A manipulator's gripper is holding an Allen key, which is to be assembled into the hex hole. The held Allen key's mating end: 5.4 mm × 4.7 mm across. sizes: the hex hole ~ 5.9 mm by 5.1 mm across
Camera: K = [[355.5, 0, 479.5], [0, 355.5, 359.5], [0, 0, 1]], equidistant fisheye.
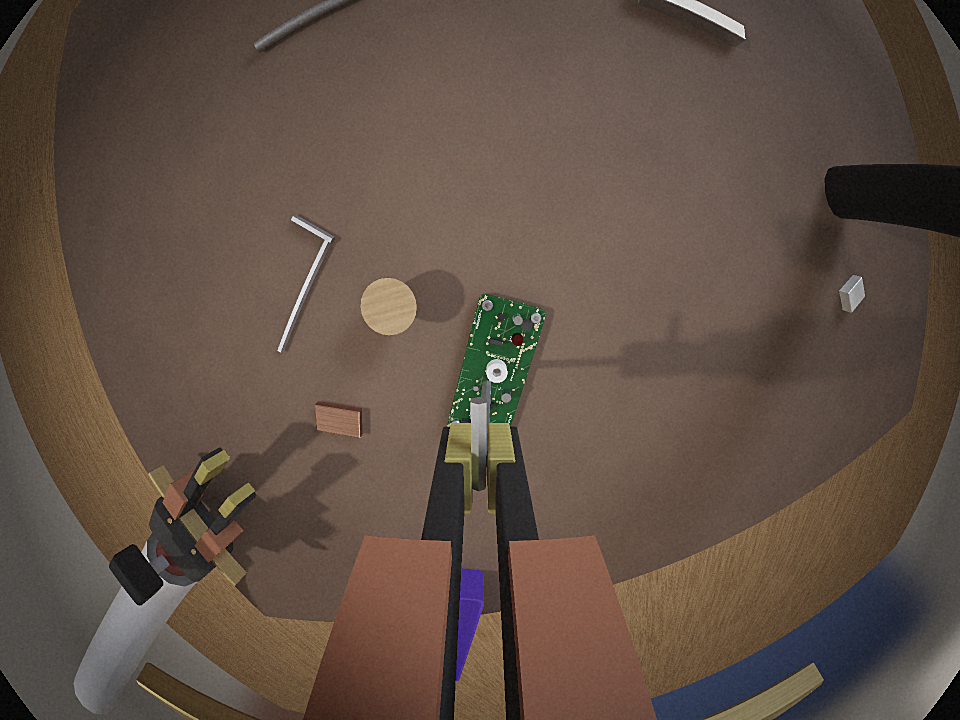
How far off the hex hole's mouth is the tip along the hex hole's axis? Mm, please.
16.1 mm
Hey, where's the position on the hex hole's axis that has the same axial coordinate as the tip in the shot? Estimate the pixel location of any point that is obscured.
[498, 383]
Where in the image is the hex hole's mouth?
[497, 373]
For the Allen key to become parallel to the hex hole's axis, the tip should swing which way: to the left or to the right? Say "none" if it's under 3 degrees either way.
none
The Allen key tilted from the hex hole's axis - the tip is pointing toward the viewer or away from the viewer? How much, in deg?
away, 0.6 degrees
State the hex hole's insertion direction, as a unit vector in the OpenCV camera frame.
[0.01, -0.32, 0.95]
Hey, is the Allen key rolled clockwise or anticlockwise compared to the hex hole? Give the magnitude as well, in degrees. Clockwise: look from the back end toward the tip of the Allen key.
Hard to tell from this view: probably between 10.0 degrees clockwise and 18.0 degrees anticlockwise. I'd look again from closer, or from another side.
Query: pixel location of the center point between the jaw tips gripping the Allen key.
[479, 449]
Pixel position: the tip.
[486, 384]
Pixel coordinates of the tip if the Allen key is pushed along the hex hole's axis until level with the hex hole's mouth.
[486, 373]
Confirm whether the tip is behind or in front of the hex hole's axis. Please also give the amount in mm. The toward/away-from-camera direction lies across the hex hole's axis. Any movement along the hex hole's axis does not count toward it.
0.0 mm
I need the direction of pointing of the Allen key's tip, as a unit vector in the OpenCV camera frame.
[0.05, -0.32, 0.95]
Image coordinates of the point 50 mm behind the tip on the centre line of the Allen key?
[483, 429]
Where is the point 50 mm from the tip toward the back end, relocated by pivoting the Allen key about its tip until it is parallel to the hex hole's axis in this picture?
[488, 430]
